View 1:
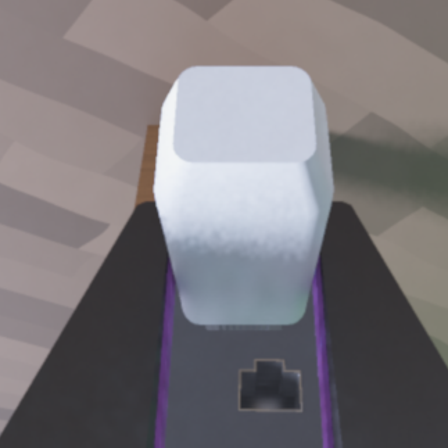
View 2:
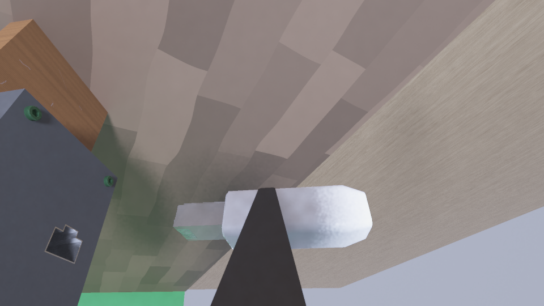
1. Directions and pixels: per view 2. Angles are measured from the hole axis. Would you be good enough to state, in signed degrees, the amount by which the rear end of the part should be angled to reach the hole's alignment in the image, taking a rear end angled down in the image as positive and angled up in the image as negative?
-6°

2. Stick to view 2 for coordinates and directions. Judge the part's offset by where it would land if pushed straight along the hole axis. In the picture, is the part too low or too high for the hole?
It's too high in the picture.

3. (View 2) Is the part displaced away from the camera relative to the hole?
No

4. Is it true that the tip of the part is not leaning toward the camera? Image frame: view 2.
Yes

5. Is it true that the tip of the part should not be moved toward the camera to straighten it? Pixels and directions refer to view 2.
No
